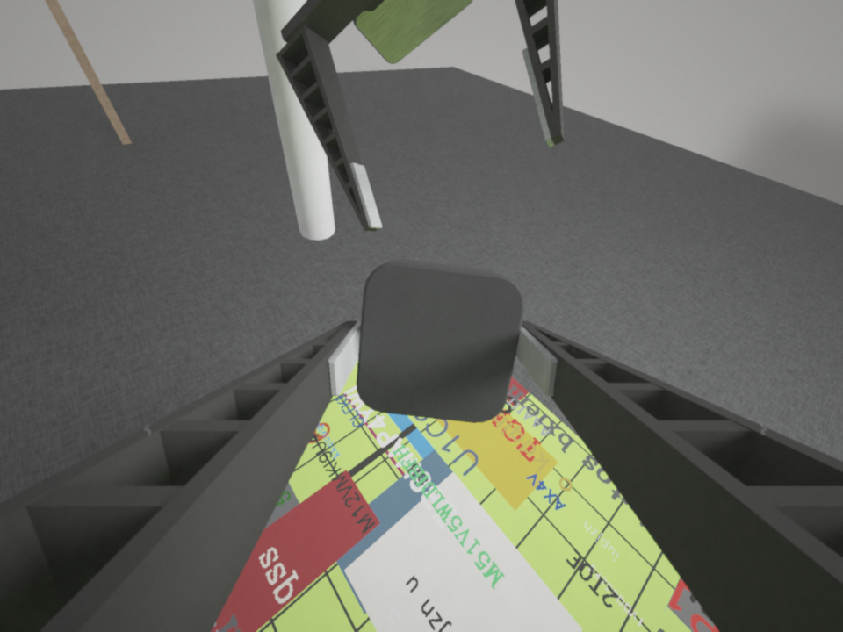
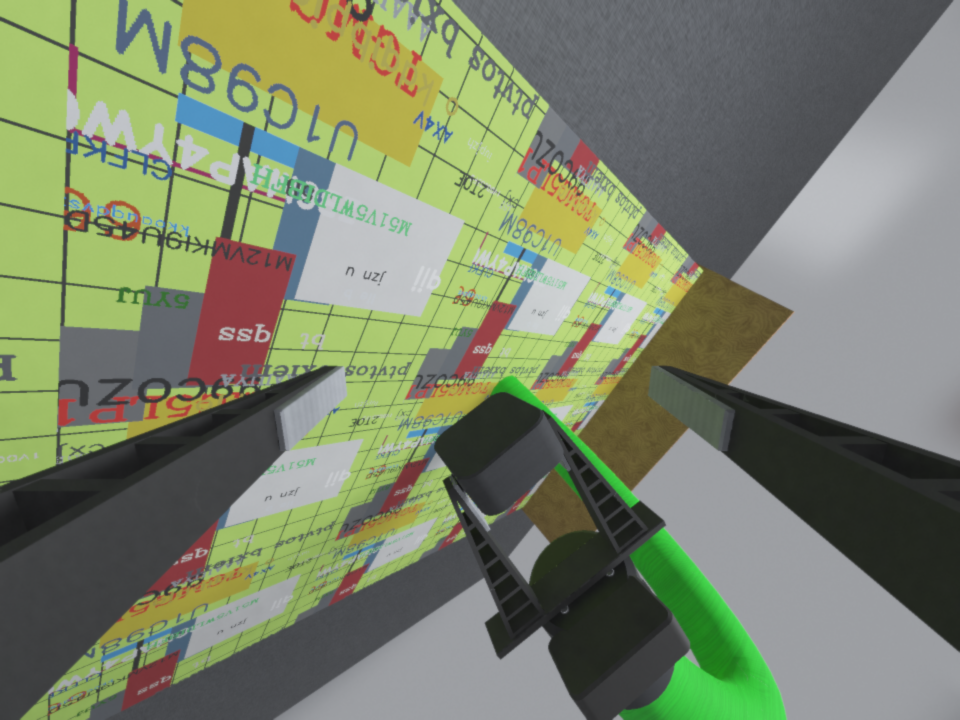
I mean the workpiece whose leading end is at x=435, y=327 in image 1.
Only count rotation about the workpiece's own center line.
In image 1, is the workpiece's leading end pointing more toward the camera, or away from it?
away
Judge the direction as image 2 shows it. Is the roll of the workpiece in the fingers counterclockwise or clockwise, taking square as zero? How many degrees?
counterclockwise, 7°
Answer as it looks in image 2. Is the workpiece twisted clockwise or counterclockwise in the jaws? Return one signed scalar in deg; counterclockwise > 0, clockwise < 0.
7
